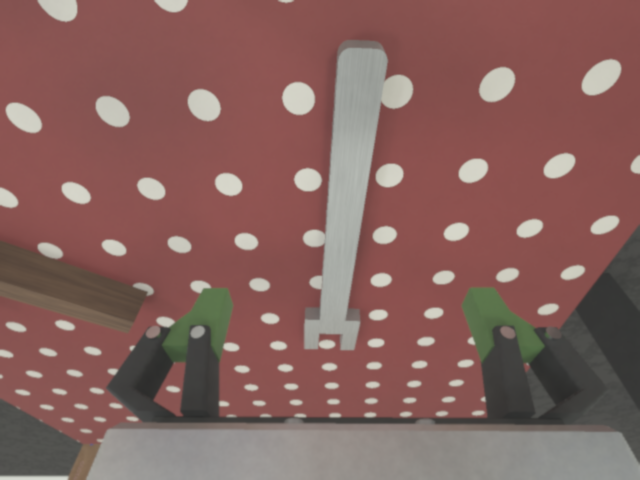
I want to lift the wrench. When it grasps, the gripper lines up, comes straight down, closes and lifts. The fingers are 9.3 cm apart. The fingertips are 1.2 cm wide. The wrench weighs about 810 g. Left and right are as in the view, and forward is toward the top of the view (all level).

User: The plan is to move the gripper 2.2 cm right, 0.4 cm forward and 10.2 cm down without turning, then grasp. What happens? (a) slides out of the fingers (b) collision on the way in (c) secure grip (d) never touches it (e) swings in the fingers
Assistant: e
